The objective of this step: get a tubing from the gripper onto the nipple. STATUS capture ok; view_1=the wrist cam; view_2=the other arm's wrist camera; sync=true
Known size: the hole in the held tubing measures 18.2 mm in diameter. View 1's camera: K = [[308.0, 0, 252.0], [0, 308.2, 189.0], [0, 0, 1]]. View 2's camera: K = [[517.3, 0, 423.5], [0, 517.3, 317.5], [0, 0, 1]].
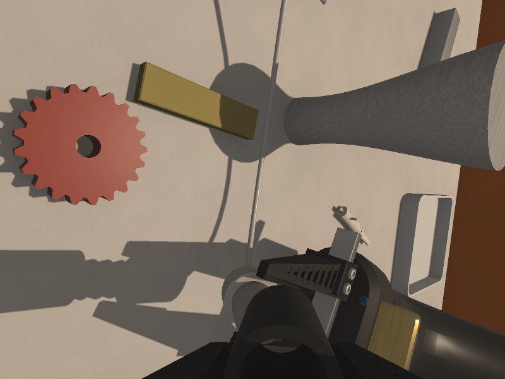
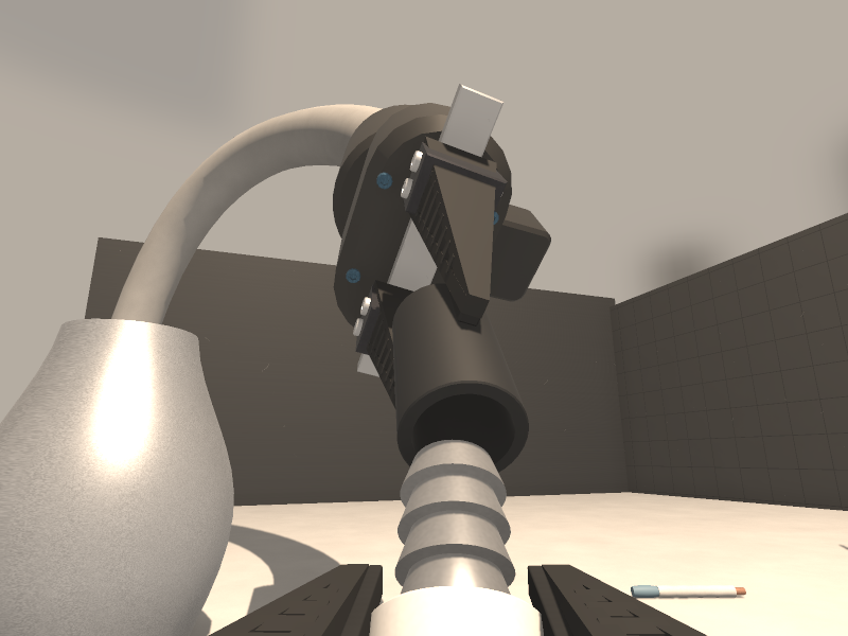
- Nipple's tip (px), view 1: (263, 321)
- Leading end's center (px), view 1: (280, 322)
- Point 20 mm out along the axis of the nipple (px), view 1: (274, 342)
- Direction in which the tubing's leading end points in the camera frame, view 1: [0.08, 0.11, 0.99]
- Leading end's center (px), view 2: (463, 436)
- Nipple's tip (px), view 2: (452, 464)
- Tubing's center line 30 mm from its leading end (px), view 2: (444, 347)
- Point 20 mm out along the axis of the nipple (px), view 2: (450, 383)
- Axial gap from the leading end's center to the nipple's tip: 2.4 mm
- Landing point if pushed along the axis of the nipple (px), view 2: (464, 447)
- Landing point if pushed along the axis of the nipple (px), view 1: (279, 320)

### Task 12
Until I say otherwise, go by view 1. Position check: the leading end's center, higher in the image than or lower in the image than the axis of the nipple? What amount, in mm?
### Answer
Higher, 0.1 mm

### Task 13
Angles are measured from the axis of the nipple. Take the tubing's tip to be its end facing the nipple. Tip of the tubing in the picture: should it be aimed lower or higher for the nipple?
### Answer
lower

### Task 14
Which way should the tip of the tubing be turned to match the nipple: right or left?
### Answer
Left

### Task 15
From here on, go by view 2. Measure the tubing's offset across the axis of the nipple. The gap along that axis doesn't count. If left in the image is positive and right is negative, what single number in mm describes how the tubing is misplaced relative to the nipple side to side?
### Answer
-2.1 mm

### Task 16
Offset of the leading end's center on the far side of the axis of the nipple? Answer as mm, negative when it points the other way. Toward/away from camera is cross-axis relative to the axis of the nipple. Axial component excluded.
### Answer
-4.8
